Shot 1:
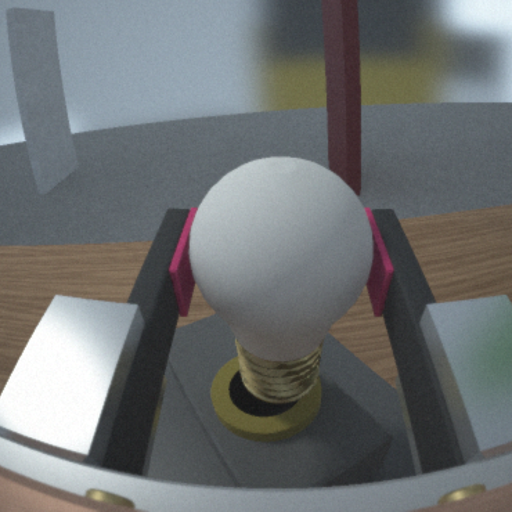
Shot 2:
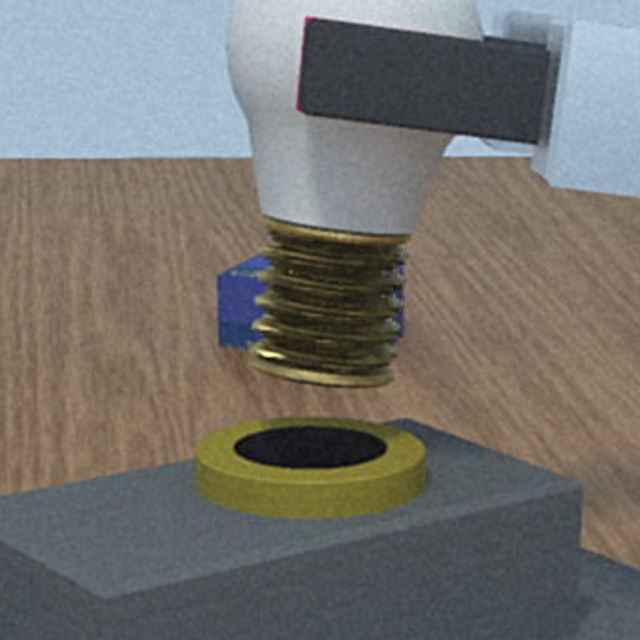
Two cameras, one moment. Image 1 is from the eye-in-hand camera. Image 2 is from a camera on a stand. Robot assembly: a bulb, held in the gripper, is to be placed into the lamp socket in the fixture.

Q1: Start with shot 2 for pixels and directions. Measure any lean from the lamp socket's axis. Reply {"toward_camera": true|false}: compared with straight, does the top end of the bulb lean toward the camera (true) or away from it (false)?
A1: {"toward_camera": false}

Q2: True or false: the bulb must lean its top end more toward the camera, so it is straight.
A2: True

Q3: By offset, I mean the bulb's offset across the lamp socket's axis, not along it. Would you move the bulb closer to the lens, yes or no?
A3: Yes

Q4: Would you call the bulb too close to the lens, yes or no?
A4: No

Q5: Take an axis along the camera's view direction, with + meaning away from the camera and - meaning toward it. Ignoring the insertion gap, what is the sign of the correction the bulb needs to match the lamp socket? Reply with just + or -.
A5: -

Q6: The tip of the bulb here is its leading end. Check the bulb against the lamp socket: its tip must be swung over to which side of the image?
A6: Right

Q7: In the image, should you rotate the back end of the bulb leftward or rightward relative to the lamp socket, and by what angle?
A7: Leftward, 7°

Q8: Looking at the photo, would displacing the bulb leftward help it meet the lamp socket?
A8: Yes
